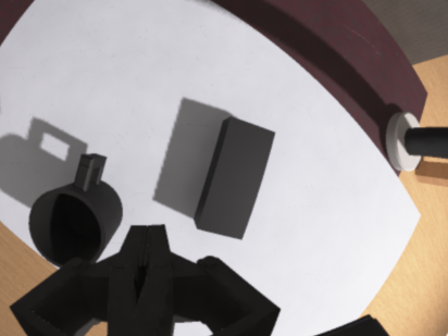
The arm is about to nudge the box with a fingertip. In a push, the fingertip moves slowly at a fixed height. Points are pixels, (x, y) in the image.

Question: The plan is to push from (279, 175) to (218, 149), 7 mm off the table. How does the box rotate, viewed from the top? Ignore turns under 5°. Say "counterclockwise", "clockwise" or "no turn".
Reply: counterclockwise

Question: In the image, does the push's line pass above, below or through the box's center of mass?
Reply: Above it

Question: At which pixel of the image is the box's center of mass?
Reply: (233, 178)

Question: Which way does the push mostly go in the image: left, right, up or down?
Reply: left
